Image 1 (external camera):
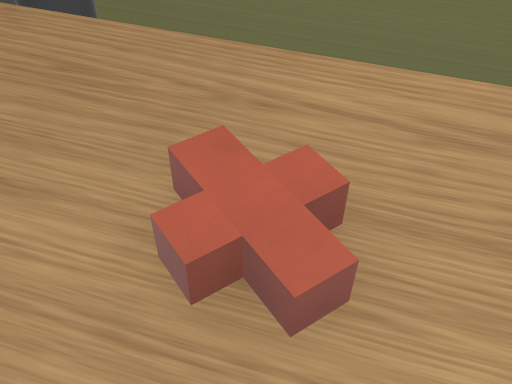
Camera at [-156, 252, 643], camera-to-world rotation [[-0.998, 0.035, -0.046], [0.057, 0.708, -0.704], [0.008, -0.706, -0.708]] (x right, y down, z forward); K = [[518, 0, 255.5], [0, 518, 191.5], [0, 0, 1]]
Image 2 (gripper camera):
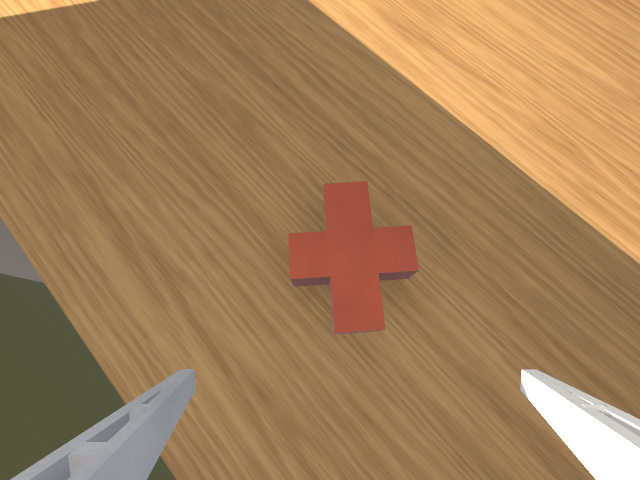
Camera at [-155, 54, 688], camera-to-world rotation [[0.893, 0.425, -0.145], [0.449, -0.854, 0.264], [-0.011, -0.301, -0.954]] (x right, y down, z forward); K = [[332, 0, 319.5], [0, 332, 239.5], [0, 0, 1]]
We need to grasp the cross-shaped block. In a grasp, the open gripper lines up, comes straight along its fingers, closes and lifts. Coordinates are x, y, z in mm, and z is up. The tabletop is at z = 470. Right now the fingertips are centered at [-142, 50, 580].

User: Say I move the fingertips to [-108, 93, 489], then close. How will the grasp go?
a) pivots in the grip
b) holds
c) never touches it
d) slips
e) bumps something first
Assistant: e

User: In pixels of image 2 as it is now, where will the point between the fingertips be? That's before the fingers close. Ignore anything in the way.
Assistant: [426, 321]
